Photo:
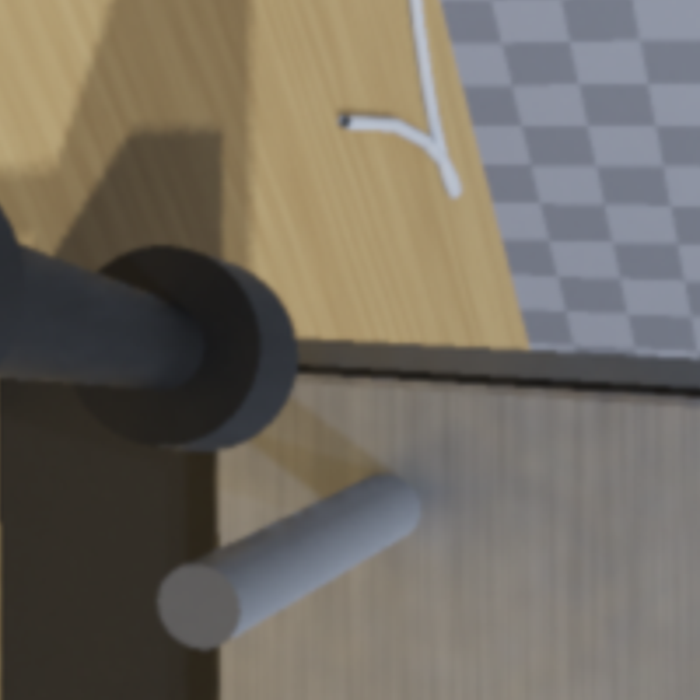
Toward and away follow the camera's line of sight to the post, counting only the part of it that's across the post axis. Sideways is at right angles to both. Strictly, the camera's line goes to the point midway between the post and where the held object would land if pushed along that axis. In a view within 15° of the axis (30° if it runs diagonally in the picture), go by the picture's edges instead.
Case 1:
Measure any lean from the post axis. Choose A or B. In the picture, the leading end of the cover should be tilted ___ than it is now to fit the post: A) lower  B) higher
B
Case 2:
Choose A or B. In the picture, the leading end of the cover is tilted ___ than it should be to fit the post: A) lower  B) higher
A
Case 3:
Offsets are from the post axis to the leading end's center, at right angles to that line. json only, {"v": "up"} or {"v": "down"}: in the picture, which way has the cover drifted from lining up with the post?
{"v": "up"}
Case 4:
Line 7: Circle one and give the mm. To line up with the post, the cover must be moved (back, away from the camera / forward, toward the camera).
Back, away from the camera, 10.3 mm
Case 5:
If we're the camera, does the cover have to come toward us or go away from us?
away from us
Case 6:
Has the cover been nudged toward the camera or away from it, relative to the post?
Toward it
